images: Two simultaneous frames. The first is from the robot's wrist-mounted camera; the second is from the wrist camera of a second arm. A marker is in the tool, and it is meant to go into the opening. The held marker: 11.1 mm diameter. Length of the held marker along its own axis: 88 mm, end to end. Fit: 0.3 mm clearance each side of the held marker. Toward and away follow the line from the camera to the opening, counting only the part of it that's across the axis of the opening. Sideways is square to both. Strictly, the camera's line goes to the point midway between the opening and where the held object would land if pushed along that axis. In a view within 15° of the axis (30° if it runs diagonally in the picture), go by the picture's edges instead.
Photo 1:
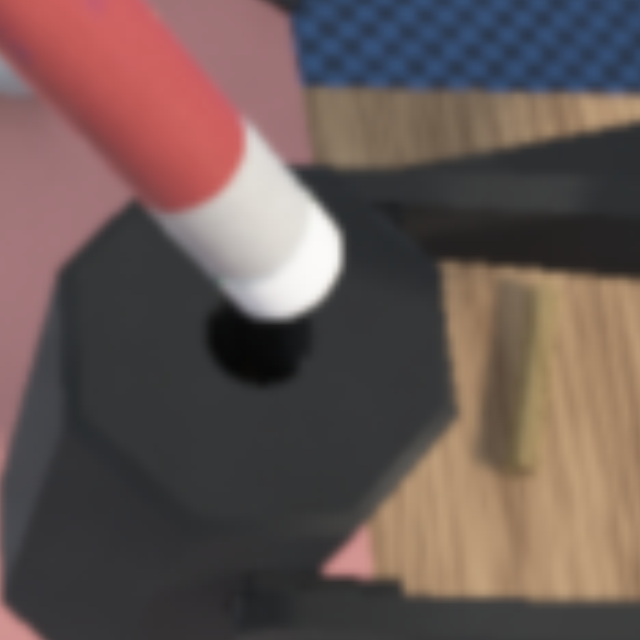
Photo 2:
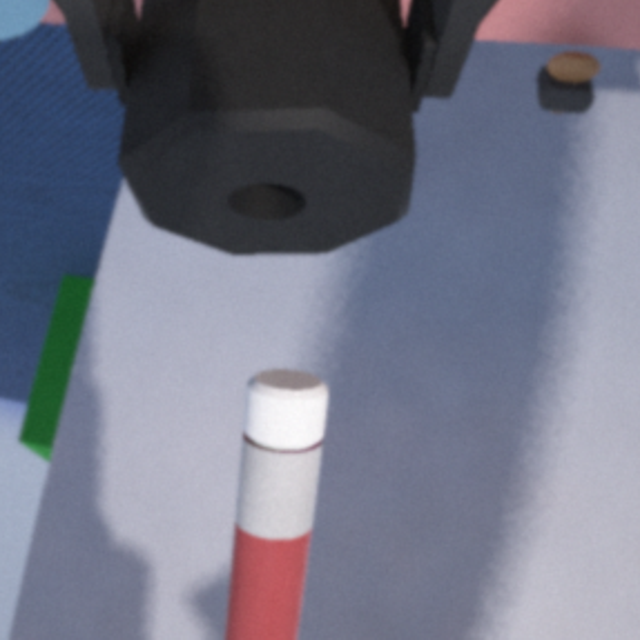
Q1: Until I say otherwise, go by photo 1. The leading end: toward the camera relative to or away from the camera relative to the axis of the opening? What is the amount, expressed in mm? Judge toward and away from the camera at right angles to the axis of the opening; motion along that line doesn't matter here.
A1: Toward, 4.3 mm

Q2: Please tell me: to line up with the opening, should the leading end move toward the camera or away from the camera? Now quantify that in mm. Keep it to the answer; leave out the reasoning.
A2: Away, 4.3 mm

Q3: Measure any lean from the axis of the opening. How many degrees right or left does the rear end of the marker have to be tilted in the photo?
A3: 32° right.

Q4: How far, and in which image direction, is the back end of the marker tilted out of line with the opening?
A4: 32° to the left
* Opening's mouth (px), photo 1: [259, 334]
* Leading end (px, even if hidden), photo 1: [287, 266]
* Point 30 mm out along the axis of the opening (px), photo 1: [322, 215]
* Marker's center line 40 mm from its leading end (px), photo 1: [89, 46]
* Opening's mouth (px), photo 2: [267, 202]
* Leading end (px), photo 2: [288, 379]
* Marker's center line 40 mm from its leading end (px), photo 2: [263, 616]
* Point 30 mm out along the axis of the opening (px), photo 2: [261, 401]
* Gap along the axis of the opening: 26.2 mm
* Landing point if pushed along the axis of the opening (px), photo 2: [290, 210]
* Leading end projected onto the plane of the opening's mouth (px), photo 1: [234, 364]

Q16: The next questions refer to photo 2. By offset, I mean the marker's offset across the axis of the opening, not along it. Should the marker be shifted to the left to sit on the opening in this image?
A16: Yes

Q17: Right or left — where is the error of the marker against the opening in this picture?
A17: Right
